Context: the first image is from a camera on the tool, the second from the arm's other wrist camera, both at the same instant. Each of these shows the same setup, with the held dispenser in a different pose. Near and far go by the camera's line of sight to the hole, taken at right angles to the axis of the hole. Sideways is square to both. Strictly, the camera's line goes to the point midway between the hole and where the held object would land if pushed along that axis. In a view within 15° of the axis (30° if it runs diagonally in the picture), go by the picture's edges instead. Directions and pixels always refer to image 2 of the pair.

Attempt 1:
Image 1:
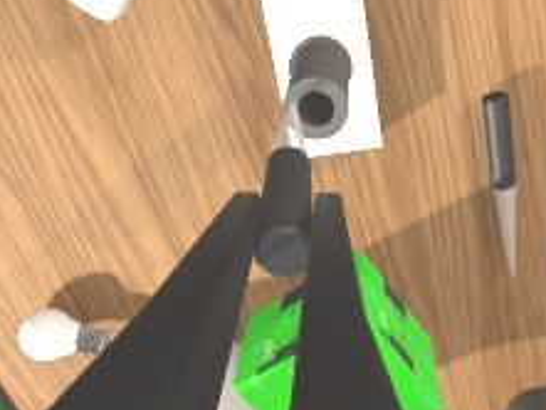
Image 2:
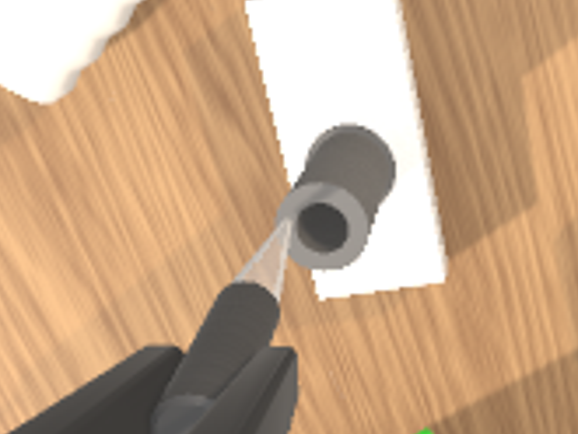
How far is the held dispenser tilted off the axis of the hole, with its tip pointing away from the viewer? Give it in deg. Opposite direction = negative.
1
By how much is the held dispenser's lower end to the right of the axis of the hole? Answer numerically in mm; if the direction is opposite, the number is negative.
-7.8
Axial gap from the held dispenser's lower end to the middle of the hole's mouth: 1.5 mm

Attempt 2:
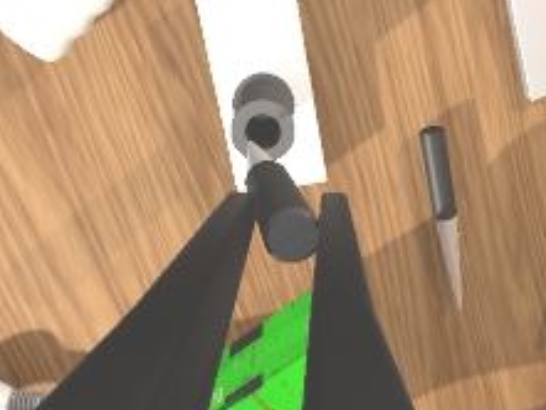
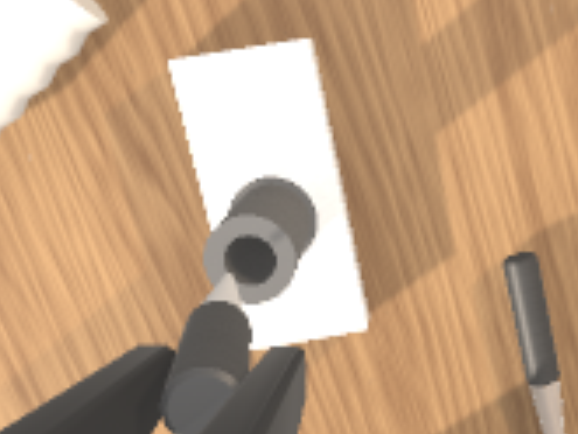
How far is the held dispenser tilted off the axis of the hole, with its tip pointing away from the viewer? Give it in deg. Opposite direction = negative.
6
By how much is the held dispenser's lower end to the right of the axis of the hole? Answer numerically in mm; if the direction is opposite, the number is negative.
-2.3
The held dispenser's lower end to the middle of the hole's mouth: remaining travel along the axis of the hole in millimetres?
Can't tell exactly from this far: roughly 0 to 13 mm. A closer look would help.

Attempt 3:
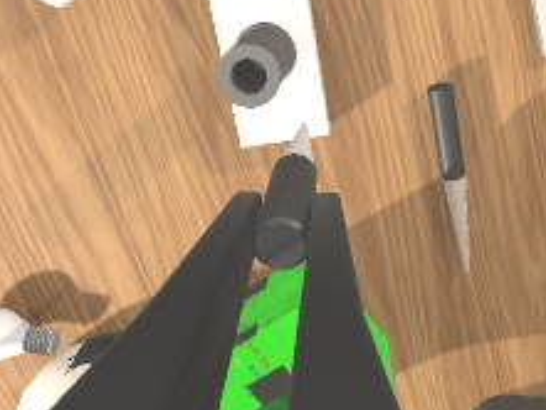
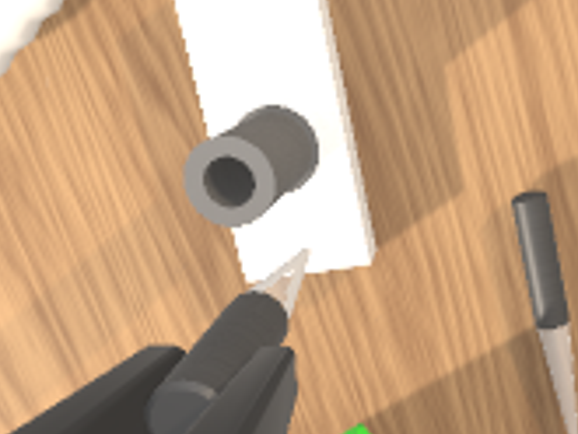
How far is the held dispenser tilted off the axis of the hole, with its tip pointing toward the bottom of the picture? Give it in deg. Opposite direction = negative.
0
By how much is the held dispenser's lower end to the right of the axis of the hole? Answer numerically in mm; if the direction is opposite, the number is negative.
19.8
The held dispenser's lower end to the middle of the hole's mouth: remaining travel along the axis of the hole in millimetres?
Can't tell exactly from this far: roughly 0 to 18 mm. A closer look would help.

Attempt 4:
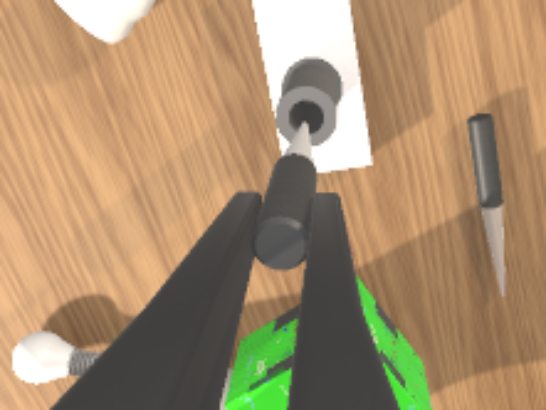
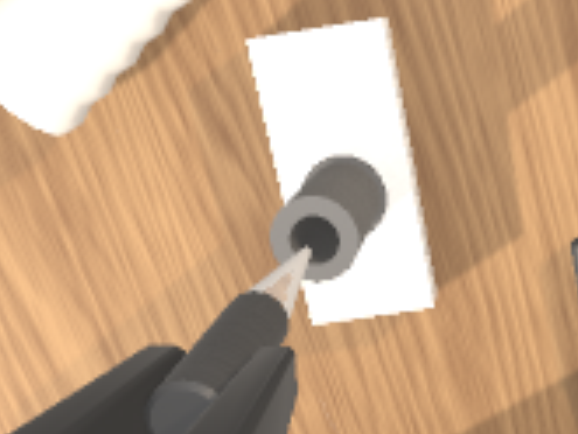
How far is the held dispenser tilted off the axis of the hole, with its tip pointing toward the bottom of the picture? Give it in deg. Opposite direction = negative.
0
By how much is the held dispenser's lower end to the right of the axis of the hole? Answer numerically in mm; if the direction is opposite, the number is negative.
0.0
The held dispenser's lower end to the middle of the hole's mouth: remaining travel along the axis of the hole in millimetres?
Can't tell exactly from this far: roughly 0 to 19 mm. A closer look would help.

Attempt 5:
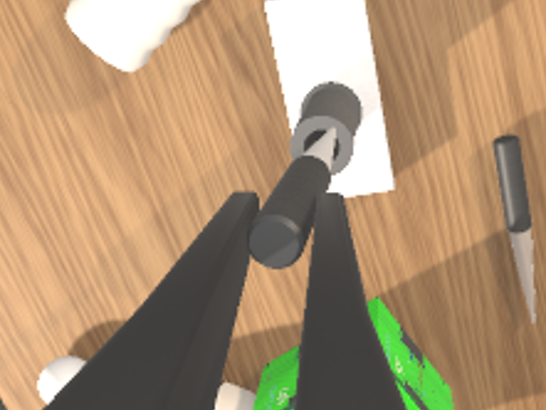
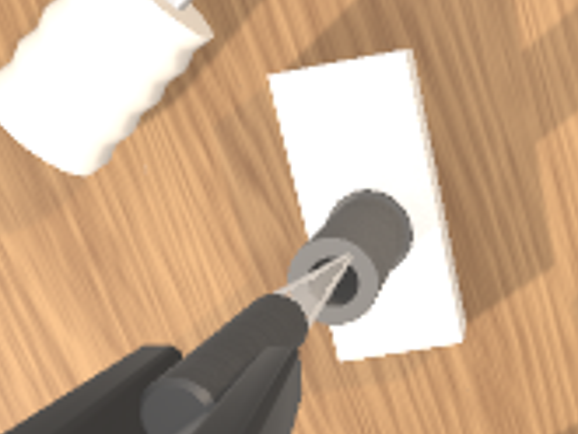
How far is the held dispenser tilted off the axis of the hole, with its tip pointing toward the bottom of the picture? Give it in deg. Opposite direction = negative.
1
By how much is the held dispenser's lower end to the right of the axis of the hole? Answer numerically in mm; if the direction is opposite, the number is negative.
4.3
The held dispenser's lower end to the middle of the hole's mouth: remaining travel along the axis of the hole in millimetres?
Can't tell exactly from this far: roughly 0 to 9 mm. A closer look would help.
